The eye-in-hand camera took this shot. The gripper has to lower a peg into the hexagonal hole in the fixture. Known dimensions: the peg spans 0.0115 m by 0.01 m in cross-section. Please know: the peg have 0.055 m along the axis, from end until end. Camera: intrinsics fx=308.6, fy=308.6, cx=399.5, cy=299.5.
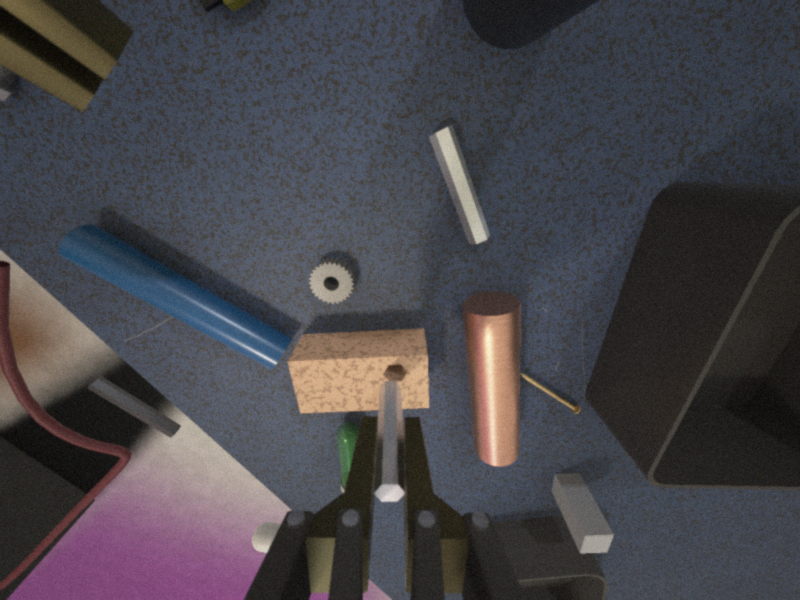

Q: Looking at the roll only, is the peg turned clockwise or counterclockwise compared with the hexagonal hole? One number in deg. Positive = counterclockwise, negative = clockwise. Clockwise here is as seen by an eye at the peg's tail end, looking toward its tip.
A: -5.1
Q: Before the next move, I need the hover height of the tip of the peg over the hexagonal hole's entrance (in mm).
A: 8.9 mm
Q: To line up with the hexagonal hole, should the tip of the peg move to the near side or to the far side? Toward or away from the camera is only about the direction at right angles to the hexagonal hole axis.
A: Near side
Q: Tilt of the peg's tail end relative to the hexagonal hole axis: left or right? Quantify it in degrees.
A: Right, 1.5 deg
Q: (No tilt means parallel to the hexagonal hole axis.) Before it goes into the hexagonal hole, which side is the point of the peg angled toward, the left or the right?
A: It's angled toward the left.
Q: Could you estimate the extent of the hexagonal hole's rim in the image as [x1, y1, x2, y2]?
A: [383, 365, 406, 382]
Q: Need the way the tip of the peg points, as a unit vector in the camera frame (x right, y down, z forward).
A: [-0.02, -0.44, 0.90]
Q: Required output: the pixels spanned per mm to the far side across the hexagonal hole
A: 1.5
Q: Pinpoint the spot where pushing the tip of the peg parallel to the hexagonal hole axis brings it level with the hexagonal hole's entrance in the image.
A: (390, 377)
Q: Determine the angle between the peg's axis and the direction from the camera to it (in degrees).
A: 42.0 deg
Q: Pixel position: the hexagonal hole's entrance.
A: (395, 373)
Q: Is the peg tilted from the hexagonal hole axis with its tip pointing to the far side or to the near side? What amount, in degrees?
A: Near side, 1.4 deg
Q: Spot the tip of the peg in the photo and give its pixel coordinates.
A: (390, 388)
